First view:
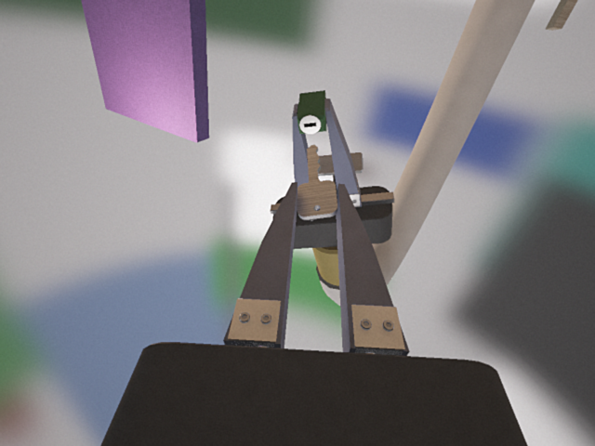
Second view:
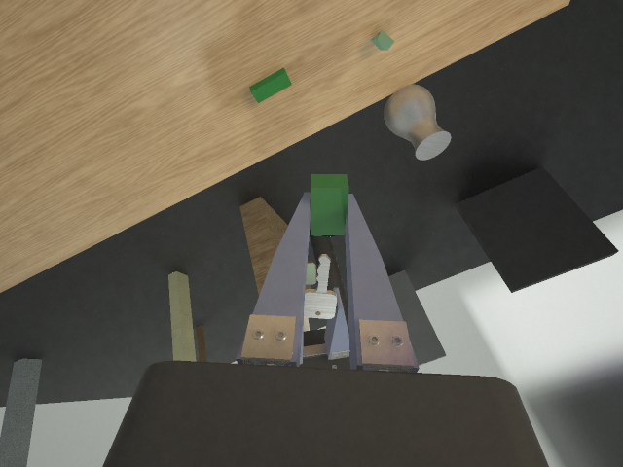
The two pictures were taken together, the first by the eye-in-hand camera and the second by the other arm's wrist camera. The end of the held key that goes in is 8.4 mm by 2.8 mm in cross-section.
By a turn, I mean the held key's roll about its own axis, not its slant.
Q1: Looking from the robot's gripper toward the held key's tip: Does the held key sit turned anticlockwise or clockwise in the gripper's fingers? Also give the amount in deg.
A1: anticlockwise, 12°
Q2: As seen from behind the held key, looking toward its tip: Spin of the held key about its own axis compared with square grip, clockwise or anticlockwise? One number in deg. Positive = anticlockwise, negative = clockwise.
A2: 12
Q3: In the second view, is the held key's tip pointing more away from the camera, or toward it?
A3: toward
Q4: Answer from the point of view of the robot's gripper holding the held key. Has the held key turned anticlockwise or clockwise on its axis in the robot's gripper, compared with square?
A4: anticlockwise
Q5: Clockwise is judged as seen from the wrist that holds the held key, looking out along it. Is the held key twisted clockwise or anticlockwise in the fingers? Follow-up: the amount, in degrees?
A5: anticlockwise, 12°
